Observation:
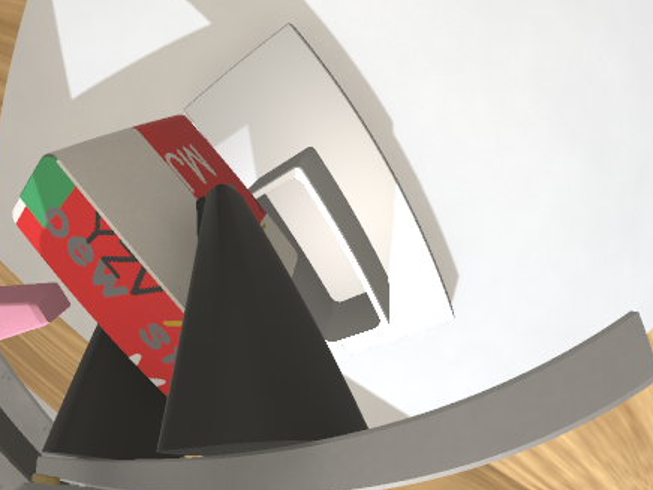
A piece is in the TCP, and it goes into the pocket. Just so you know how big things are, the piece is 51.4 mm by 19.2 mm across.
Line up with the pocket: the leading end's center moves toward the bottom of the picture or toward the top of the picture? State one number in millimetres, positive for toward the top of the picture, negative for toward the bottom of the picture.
-15.3
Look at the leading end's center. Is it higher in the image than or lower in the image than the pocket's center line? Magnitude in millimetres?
Higher, 15.3 mm
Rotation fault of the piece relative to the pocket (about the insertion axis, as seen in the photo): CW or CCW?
CCW
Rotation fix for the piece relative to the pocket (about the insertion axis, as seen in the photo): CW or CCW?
CW
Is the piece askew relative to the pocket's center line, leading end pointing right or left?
Left
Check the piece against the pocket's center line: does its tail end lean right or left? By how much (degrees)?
Right, 2 deg
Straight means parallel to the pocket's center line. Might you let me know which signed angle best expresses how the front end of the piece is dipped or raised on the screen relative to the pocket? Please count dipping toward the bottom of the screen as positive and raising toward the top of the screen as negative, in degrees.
+2°
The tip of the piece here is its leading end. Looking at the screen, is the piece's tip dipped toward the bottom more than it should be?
Yes
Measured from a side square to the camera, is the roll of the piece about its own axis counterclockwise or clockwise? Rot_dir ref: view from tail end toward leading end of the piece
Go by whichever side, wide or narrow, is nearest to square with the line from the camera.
Clockwise
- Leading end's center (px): (218,203)
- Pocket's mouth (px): (316,269)
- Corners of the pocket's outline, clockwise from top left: (238,209), (296,174), (383,325), (326,344)
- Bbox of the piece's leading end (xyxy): [138, 110, 301, 287]
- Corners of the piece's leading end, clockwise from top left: (181,110), (301,257), (249,287), (138,154)
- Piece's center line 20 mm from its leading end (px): (189,231)
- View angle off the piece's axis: 28 deg
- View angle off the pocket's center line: 31 deg
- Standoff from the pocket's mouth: 3.9 mm
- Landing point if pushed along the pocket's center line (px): (223,198)
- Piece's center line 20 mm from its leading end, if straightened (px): (186,233)
